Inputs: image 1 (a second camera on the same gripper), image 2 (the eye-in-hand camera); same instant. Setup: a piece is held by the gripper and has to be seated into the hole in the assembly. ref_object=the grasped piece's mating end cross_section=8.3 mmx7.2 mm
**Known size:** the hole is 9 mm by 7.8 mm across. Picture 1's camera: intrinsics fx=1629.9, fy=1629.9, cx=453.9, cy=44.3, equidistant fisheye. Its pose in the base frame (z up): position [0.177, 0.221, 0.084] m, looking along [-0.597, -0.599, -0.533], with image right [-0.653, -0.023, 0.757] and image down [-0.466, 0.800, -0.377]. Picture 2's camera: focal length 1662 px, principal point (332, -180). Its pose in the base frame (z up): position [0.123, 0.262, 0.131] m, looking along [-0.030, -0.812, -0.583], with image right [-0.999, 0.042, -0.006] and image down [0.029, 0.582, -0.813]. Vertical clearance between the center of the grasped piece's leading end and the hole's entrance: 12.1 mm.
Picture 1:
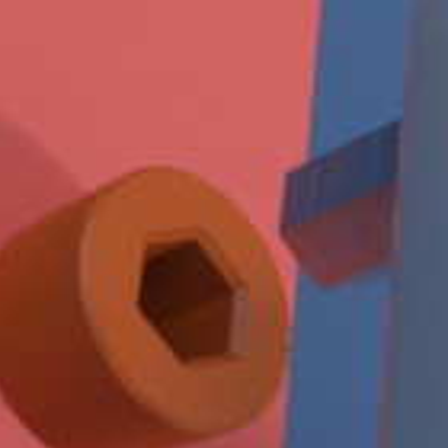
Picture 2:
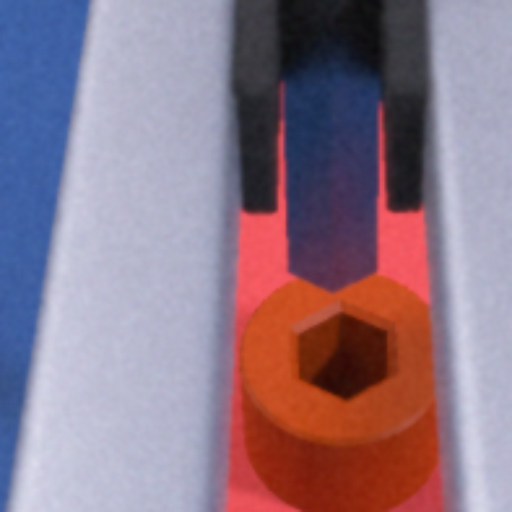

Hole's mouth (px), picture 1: (194, 296)
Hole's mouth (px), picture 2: (343, 349)
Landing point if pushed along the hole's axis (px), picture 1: (184, 290)
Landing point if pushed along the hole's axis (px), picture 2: (333, 349)
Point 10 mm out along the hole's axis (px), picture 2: (343, 272)
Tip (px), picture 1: (319, 231)
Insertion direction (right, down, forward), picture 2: [0.01, 0.81, 0.58]
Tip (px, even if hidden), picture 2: (332, 255)
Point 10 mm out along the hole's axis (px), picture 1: (304, 249)

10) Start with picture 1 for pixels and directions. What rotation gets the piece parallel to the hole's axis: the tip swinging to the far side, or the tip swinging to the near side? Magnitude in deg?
0°
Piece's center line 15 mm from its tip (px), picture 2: (331, 124)
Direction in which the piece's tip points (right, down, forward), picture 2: [0.01, 0.81, 0.58]
